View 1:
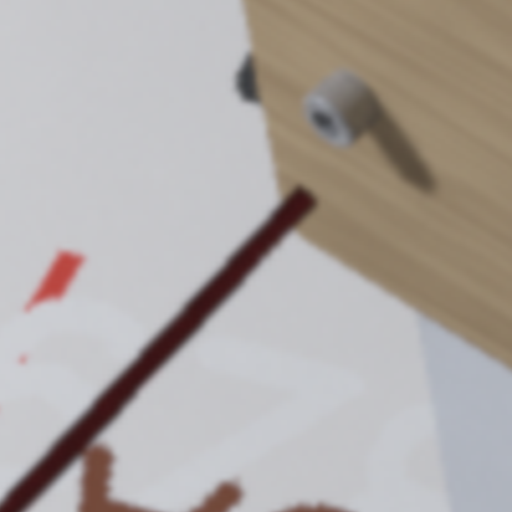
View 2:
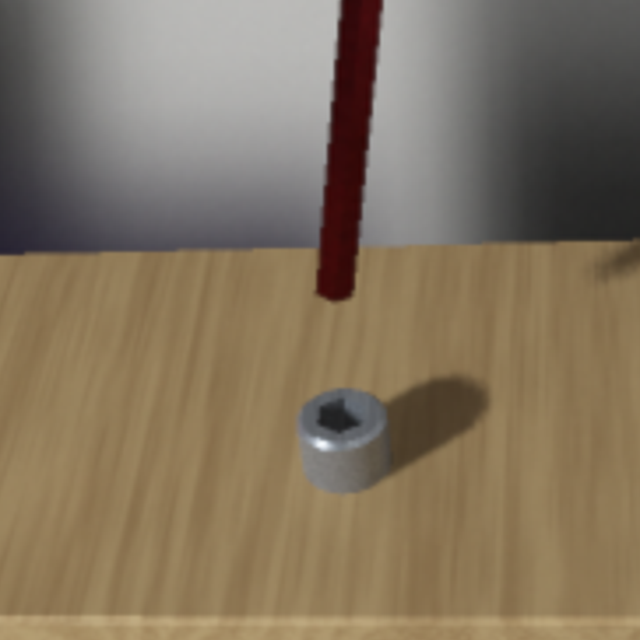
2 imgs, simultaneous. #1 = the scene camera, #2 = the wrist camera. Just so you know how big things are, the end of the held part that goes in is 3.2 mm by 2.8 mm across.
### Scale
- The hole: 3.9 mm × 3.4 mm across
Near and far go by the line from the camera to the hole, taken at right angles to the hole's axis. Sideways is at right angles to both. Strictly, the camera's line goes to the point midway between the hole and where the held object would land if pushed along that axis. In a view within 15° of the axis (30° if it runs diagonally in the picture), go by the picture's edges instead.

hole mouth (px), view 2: (341, 415)
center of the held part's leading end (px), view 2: (334, 290)
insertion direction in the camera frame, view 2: [0.10, 0.77, 0.63]
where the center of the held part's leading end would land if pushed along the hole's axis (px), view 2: (345, 371)
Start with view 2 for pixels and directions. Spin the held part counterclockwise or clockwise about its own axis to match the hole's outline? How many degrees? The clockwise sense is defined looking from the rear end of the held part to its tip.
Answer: Can't tell exactly from this view: probably between 19.0° clockwise and 9.0° counterclockwise. A closer look or another angle would help.
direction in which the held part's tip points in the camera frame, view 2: [-0.07, 0.73, 0.68]
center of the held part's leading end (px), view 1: (308, 194)
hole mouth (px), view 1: (325, 123)
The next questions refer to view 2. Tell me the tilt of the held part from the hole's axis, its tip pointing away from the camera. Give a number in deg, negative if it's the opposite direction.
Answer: +4.1
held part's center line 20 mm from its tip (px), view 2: (355, 67)
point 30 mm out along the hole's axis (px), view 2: (295, 71)
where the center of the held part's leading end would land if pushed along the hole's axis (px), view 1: (360, 144)
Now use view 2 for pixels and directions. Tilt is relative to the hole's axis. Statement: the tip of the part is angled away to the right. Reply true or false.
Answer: false
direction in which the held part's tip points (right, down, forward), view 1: [0.64, -0.67, 0.38]
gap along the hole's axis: 7.9 mm
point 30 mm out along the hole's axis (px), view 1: (121, 314)
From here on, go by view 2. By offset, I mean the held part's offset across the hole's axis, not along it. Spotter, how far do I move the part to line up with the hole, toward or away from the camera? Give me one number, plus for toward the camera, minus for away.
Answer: +4.7 mm
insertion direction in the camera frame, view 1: [0.63, -0.57, 0.53]
